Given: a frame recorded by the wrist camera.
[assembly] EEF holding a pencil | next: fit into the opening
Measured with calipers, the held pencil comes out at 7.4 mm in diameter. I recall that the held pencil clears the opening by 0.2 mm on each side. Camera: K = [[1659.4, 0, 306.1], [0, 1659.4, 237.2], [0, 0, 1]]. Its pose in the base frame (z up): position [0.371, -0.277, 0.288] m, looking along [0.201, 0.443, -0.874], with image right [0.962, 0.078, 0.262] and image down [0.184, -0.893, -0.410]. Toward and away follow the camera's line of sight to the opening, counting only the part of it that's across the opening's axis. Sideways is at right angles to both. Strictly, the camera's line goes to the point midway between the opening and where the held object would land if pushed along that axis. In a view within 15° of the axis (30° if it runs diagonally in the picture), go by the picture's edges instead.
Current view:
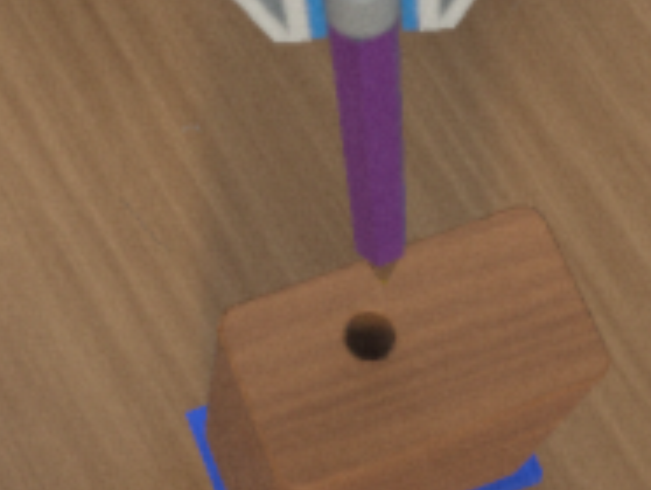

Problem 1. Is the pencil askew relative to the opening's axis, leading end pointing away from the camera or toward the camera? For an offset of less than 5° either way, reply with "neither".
neither

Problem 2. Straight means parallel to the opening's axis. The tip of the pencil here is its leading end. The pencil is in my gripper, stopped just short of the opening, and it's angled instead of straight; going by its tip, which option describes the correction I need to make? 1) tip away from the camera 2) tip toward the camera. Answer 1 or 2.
2

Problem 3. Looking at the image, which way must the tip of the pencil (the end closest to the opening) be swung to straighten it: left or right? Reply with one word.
left

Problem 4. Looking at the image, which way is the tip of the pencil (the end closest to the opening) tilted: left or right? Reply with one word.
right

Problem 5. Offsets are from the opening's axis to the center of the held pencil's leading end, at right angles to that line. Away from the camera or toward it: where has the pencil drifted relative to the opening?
Away from it

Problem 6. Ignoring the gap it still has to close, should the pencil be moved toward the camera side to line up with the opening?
Yes

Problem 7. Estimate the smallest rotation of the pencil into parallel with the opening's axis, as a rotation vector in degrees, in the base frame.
[-1, 9, 1]

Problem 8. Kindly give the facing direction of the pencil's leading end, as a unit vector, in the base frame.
[0.32, 0.10, -0.94]

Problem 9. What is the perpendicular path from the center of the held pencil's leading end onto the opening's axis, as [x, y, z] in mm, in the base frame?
[0.2, -2.9, -0.2]

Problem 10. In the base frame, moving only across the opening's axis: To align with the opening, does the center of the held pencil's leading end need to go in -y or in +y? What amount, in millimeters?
3 mm -y

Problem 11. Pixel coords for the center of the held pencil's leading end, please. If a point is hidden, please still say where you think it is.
(384, 282)

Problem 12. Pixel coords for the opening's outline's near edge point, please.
(361, 357)

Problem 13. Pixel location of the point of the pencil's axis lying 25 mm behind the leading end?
(379, 218)

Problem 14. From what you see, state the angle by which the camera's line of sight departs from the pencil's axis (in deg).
19.2

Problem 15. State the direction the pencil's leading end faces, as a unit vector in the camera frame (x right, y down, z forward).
[0.07, 0.35, 0.93]

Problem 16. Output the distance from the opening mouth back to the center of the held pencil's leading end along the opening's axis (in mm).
15

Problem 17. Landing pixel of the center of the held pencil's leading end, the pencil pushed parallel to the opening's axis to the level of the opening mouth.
(370, 316)
